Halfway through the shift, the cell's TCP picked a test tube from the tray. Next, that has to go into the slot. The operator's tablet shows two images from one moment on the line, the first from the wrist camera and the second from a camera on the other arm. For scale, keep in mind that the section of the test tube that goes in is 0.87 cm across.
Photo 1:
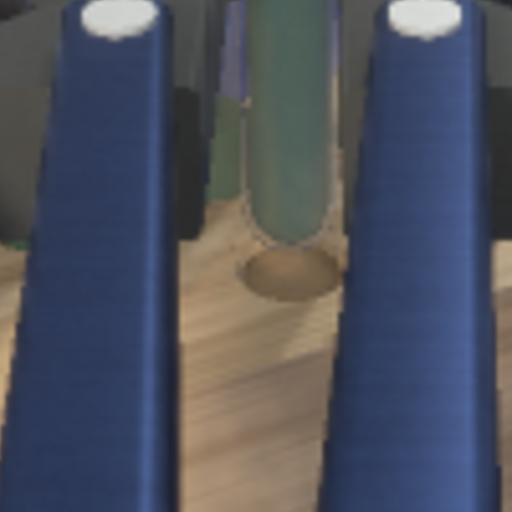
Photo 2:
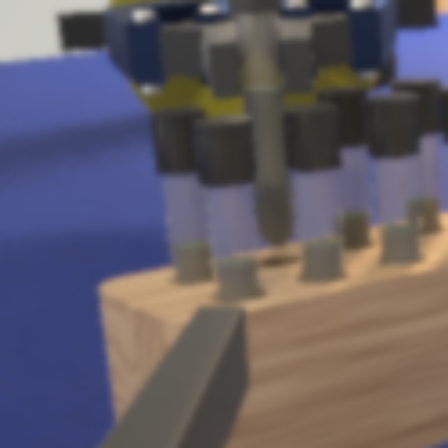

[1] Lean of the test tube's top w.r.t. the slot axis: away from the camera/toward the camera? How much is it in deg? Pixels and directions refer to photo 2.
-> Toward, 0.1°
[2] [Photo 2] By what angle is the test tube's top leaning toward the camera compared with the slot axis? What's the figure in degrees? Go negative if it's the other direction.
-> 0.1
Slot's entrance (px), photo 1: (292, 267)
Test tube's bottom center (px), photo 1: (289, 245)
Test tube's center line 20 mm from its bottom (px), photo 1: (288, 51)
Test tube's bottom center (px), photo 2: (277, 248)
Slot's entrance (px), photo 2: (277, 260)
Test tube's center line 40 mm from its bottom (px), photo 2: (259, 51)
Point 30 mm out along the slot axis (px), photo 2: (264, 114)
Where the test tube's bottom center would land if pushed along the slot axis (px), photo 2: (278, 260)
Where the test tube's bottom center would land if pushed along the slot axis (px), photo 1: (289, 268)
